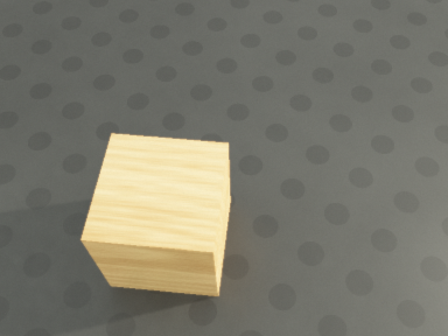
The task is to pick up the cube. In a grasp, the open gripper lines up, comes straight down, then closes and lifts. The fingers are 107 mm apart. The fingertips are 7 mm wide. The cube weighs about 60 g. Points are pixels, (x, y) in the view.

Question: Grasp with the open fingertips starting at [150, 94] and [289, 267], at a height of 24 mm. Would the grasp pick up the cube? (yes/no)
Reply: no
